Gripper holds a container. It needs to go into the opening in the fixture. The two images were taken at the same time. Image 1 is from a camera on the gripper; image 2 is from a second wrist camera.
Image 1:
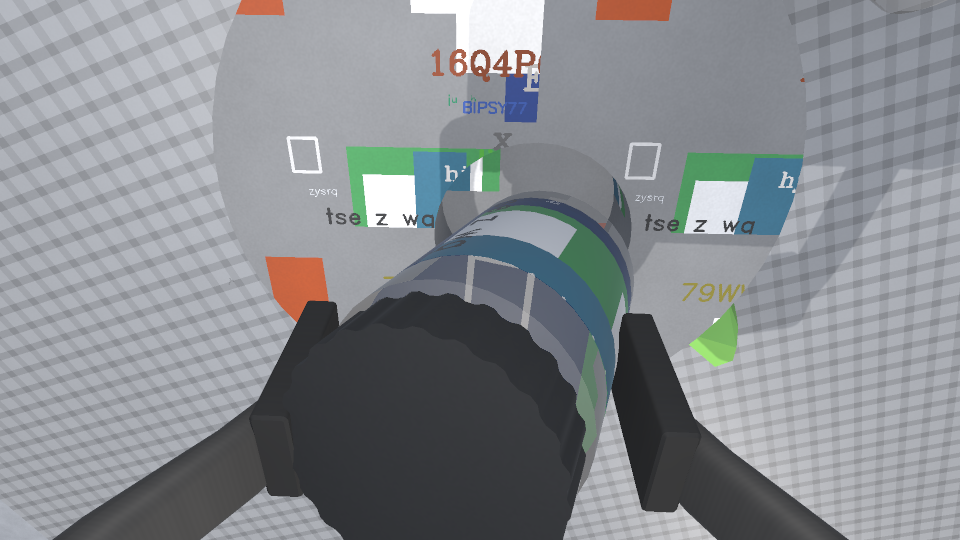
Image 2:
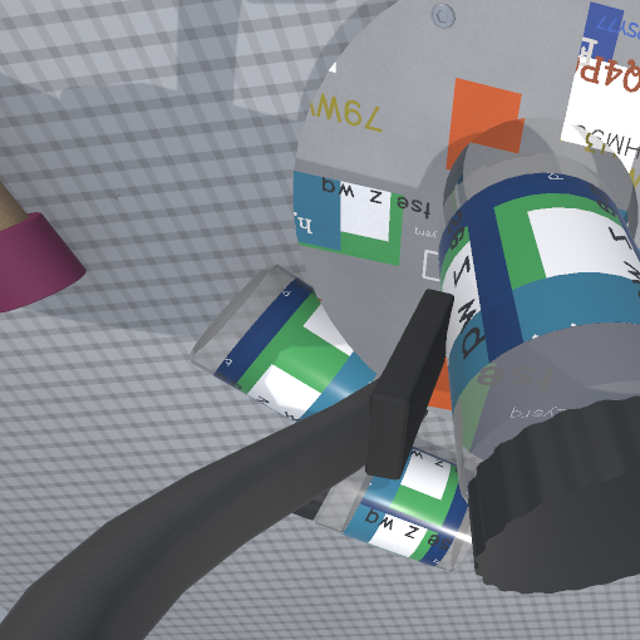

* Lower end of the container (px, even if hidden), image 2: (528, 229)
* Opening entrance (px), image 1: (532, 238)
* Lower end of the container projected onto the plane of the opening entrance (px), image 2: (534, 206)
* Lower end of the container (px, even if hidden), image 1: (544, 276)
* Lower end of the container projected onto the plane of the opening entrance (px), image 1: (540, 247)
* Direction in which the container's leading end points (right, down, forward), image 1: [0.33, -0.34, 0.88]

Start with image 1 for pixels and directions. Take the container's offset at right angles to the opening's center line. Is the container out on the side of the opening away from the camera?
Yes

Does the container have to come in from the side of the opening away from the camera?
Yes
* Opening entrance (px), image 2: (540, 217)

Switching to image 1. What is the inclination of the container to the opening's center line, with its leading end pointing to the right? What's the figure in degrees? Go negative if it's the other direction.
16

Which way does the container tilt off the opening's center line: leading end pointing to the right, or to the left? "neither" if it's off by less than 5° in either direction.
Right

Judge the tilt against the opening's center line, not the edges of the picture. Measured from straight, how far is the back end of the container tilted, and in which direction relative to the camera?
13°, toward the camera

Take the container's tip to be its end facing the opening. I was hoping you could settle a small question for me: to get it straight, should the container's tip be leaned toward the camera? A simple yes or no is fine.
Yes
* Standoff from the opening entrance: 16.4 mm
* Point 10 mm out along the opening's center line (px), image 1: (534, 255)

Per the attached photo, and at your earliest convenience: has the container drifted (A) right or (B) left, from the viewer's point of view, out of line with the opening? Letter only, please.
A

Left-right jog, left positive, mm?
2.0 mm
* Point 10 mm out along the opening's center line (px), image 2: (537, 231)
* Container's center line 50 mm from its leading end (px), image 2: (569, 376)
